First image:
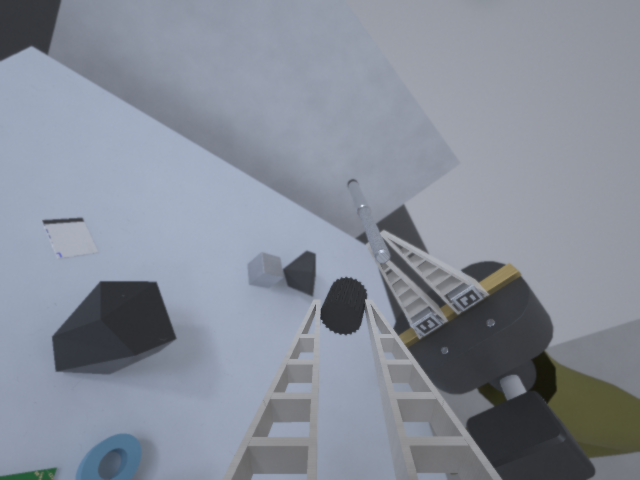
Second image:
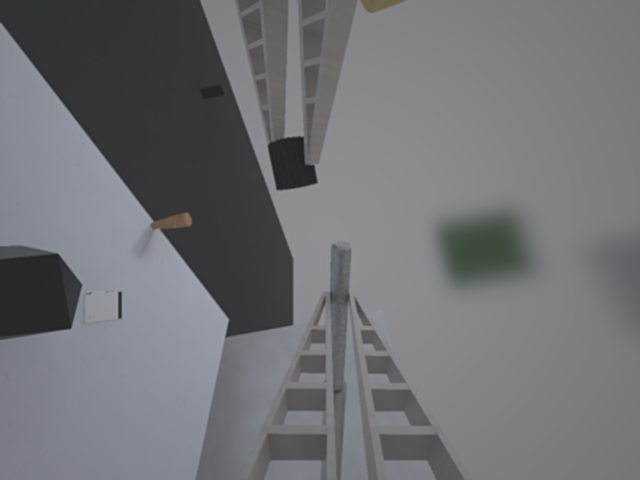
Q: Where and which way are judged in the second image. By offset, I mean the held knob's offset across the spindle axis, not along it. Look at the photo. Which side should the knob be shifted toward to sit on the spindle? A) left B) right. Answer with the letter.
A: B
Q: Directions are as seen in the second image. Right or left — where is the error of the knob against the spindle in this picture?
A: Left
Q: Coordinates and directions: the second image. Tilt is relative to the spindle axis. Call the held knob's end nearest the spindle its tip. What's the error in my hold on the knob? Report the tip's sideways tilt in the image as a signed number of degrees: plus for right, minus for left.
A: 12°
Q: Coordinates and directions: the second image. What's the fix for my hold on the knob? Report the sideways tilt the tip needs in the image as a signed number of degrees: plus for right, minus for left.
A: -12°
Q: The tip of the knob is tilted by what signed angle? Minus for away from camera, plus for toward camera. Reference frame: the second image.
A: +11°
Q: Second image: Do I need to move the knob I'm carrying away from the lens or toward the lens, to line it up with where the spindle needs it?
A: I need to move it toward the lens.
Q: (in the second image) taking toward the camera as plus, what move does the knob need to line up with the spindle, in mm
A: +8.4 mm
